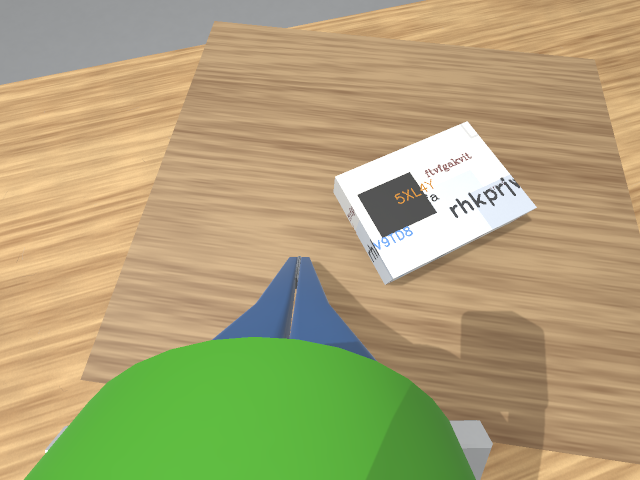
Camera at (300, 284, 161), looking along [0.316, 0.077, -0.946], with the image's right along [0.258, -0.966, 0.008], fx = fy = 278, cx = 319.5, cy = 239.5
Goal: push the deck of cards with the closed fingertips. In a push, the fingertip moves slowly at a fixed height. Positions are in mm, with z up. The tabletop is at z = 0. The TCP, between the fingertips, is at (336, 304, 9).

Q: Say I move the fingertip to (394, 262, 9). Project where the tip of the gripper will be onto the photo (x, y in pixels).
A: (392, 189)

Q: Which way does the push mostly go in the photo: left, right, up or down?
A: right

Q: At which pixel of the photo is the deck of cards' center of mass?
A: (428, 199)

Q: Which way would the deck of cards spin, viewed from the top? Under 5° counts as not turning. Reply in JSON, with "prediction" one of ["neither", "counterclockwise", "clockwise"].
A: {"prediction": "clockwise"}

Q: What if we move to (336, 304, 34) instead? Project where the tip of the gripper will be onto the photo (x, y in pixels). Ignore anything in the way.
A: (296, 247)

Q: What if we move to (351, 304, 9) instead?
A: (307, 235)

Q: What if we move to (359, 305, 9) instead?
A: (310, 223)
